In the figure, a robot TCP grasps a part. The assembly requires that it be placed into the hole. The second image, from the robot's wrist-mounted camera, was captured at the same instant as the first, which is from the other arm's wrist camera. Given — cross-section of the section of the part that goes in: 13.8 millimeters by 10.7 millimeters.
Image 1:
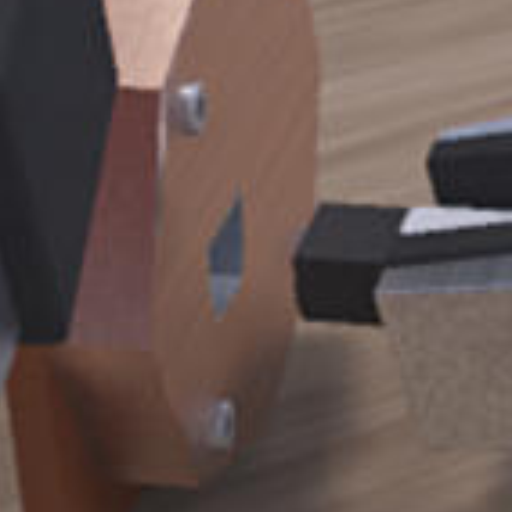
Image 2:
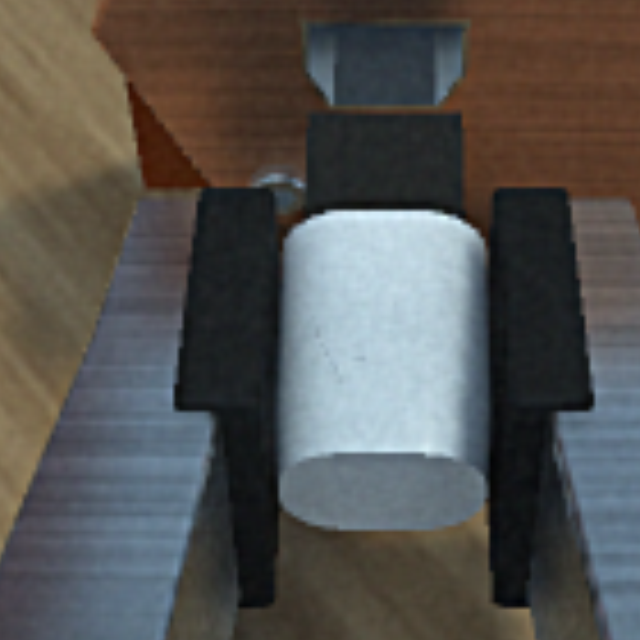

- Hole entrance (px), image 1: [227, 259]
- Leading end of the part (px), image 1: [308, 264]
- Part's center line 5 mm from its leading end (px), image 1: [347, 267]
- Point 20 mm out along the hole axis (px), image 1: [383, 269]
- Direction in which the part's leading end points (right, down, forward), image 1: [-0.99, -0.06, 0.14]
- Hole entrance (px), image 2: [385, 65]
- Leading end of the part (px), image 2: [385, 148]
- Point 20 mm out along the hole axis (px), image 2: [384, 230]
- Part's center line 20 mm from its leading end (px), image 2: [383, 327]
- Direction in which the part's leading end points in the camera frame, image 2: [0.01, -0.84, 0.54]
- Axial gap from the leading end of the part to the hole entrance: 10.4 mm
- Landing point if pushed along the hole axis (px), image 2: [385, 65]
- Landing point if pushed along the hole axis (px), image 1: [227, 259]
